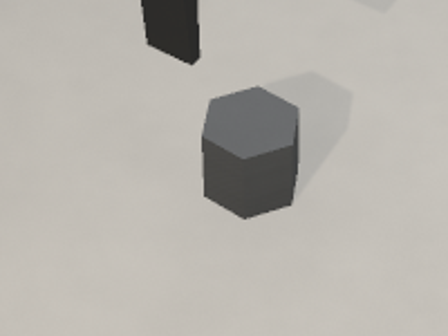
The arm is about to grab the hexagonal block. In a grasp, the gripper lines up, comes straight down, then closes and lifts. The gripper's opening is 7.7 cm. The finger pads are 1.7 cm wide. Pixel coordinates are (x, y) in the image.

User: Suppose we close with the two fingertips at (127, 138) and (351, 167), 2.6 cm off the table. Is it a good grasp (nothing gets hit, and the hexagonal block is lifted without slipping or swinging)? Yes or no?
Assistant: Yes
